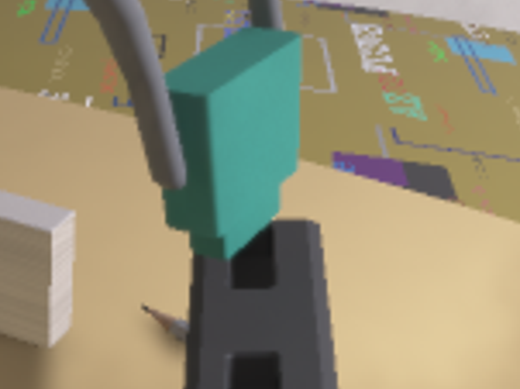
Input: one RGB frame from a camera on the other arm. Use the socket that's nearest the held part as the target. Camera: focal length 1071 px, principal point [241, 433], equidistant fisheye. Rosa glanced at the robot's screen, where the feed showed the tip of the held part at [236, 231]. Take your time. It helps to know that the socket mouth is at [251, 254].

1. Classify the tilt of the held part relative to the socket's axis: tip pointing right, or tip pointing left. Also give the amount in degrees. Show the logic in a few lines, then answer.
Tip at [236, 231]
20 mm back along its center line: [231, 113]
If it were straight, that would be at [231, 116]
The difference has a component of 0.4 px left
At about 6.84 px/mm, that's 0.4 / 6.84 = 0.1 mm
Its tail end leans asin(0.1 / 20) = 0° that way
Answer: 0 degrees
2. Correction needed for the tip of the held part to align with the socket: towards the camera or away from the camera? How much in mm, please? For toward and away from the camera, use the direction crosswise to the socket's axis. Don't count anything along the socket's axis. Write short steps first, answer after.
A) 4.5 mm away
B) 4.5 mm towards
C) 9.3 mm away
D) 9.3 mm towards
Tip at [236, 231], socket at [251, 254]
Gap along the axis ≈ 7.3 mm
Pushed straight in, it lands at [238, 270]
Its miss has a component of 15.1 px towards the camera
Scale that way ≈ 3.36 px/mm
Offset = 15.1 / 3.36 = 4.5 mm
Answer: A
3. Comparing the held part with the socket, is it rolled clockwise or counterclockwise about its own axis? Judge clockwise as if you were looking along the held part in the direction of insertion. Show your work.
Across its tip, its midline runs from [219, 227] to [254, 235]
Matched to the socket, that would run from [217, 232] to [256, 230]
So it's rolled about 29° clockwise
Answer: clockwise
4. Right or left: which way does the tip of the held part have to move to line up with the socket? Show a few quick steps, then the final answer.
Tip at [236, 231], socket at [251, 254]
Gap along the axis ≈ 7.3 mm
Pushed straight in, it lands at [238, 270]
Its miss has a component of 13.3 px left
Scale that way ≈ 6.19 px/mm
Offset = 13.3 / 6.19 = 2.1 mm
Answer: right
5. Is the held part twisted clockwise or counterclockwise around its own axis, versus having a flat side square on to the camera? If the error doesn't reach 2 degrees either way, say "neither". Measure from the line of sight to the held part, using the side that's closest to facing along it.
clockwise
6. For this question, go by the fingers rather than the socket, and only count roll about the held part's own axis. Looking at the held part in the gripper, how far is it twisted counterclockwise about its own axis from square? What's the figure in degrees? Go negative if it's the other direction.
-2
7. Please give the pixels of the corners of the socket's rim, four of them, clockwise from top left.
[230, 225], [271, 224], [274, 286], [229, 287]
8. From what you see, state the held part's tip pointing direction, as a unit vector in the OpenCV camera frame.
[0.04, 0.77, 0.64]
